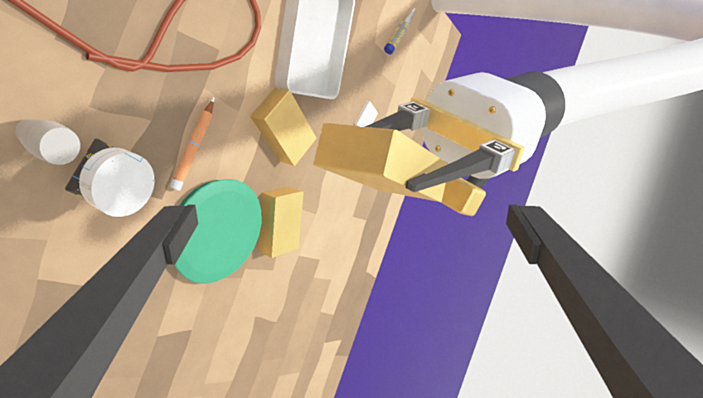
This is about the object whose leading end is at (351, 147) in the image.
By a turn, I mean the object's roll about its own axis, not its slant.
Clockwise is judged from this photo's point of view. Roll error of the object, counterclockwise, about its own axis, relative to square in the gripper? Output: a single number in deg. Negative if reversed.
19.0
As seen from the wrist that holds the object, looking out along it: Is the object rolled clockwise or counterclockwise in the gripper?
clockwise
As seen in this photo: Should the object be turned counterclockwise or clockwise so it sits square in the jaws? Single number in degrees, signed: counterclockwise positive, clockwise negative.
-19.0
